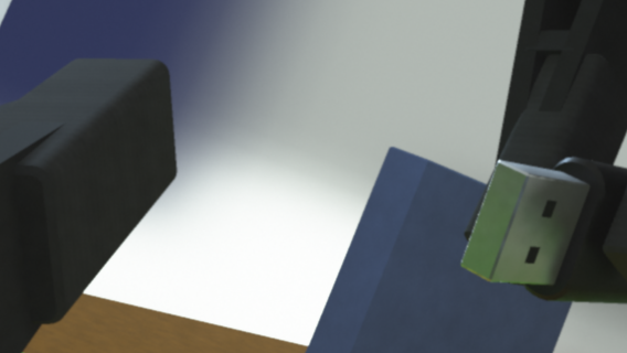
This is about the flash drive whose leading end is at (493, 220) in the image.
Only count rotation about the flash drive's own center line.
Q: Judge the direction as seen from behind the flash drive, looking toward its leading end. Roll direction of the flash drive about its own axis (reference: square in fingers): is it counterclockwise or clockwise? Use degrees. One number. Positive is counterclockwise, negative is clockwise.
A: 17
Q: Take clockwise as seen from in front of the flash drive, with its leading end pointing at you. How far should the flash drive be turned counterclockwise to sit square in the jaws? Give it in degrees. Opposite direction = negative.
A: 17
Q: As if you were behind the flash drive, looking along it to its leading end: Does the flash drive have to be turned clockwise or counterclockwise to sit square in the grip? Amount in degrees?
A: 17° clockwise
